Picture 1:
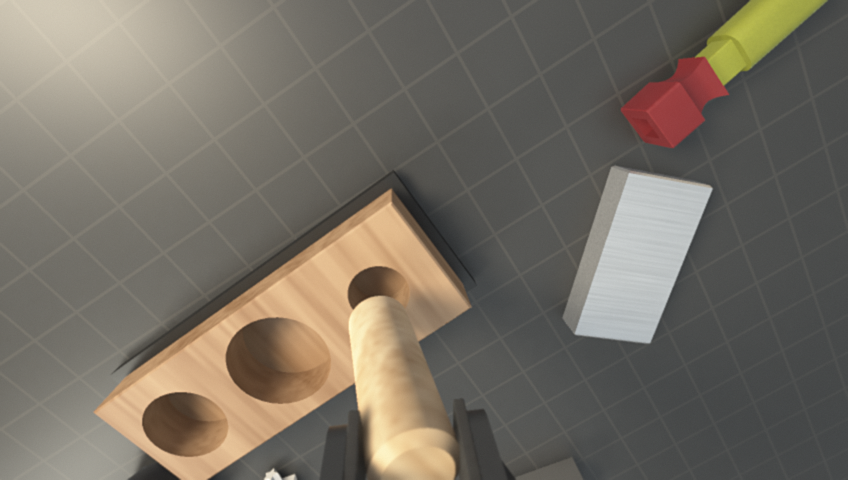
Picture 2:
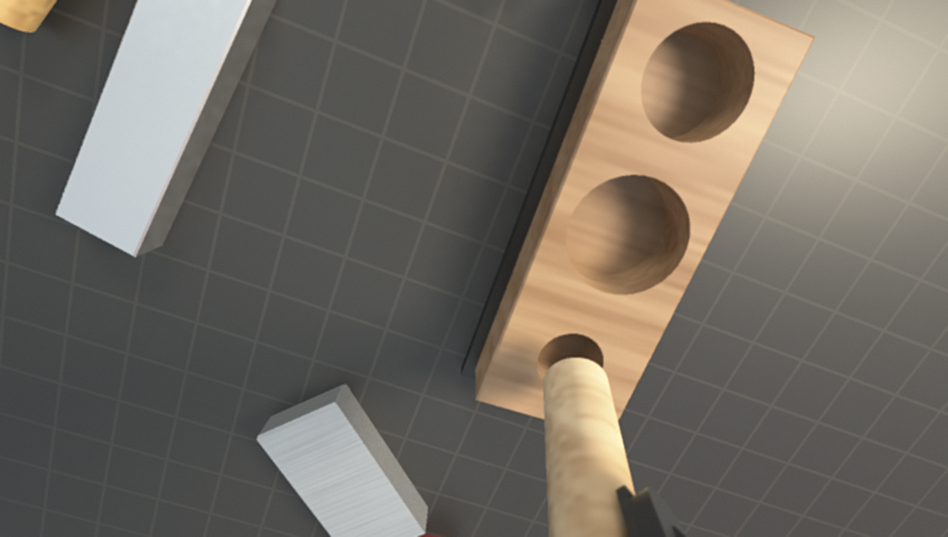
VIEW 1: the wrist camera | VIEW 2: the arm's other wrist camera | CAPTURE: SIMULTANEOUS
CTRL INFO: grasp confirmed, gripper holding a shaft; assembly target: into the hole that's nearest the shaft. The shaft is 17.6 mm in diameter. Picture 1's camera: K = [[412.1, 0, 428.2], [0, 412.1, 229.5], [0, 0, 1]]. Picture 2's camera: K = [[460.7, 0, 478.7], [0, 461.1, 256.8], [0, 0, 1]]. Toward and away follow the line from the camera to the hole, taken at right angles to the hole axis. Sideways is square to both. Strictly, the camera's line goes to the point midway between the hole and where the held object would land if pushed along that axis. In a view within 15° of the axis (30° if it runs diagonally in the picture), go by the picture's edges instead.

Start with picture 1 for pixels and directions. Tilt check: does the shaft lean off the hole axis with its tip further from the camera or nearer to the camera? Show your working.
If it were straight, the shaft would be seen about 31° from end-on
It's seen about 30° from end-on
Its rear end leans 31 - 30 = 1° nearer to the camera, so its tip points further from the camera
So: further
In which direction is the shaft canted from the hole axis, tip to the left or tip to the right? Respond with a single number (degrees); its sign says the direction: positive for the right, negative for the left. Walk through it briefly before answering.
Tip at (378, 319)
50 mm back along its center line: (411, 449)
If it were straight, that would be at (370, 459)
The difference has a component of 39.7 px to the right
At about 5.32 px/mm, that's 39.7 / 5.32 = 7.5 mm
Its rear end leans asin(7.5 / 50) = 9° that way, so its tip points to the left
So: -9
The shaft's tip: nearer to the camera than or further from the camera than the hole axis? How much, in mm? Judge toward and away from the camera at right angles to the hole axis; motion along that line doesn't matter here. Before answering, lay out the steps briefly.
Picture 1: tip at (378, 319), hole at (378, 294)
Picture 2: tip at (574, 379), hole at (570, 363)
Let g be the gap along the axis, d the offset away from picture 1's camera, and s the offset to the right in picture 1
s ≈ 0.1 mm
In picture 1 it looks 7.4 mm out along the axis: 0.46 g + 0.89 d = 7.4
In picture 2 it looks 4.4 mm out along the axis: 0.54 g - 0.83 d + 0.15 s = 4.4
Solving: g = 11.6 mm, d = 2.3 mm
So: further, 2.3 mm
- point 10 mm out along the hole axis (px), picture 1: (378, 309)
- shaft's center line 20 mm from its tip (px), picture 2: (582, 433)
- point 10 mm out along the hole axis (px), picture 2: (577, 382)
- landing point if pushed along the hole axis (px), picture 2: (566, 357)
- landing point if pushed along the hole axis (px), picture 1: (378, 301)
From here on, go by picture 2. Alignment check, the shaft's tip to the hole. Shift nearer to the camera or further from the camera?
further
